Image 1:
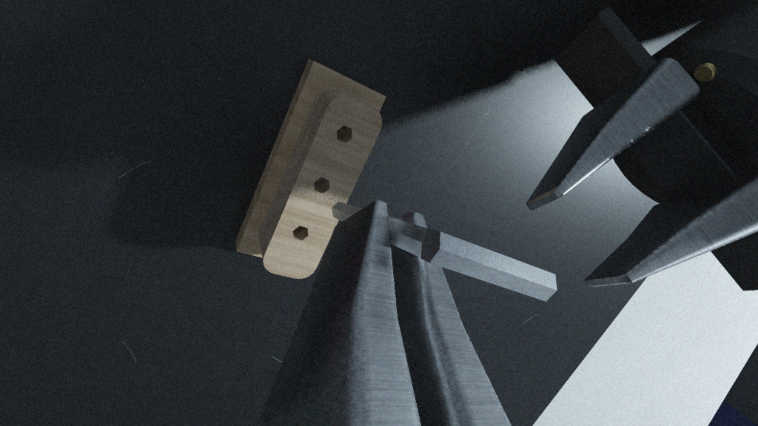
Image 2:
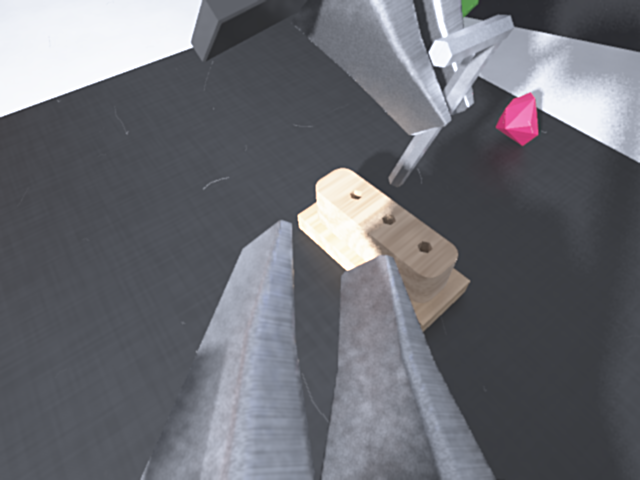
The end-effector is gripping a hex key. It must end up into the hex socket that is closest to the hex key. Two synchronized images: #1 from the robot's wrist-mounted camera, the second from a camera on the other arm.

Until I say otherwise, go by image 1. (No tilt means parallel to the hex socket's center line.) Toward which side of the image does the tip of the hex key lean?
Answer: Left
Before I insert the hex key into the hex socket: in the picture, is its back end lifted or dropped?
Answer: Lifted
